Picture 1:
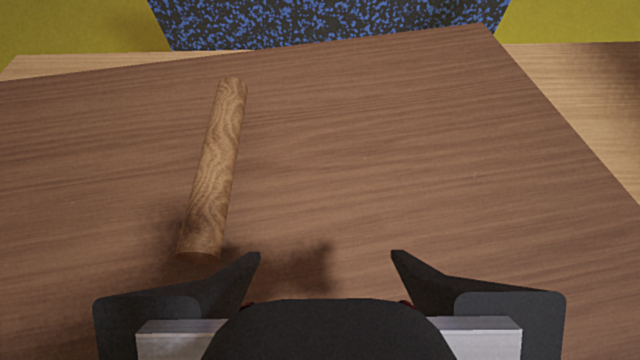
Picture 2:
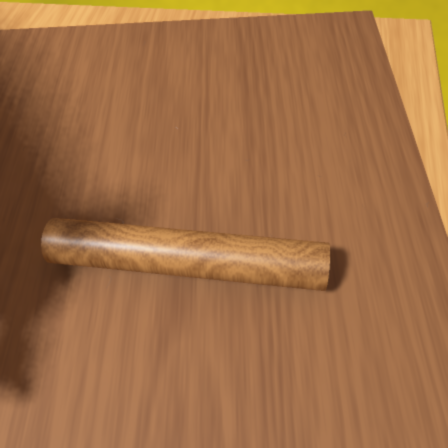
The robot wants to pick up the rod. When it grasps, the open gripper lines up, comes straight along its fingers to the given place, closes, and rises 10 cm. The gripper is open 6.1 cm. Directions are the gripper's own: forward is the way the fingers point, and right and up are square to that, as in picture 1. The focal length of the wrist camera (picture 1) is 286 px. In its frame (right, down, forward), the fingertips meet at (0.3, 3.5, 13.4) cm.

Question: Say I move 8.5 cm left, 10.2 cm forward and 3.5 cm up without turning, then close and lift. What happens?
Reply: It's held firmly, and lifts cleanly.

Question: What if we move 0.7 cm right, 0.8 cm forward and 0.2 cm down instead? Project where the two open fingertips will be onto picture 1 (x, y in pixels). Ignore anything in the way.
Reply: (277, 252) and (400, 250)

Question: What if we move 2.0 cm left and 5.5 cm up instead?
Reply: (209, 138) and (346, 135)
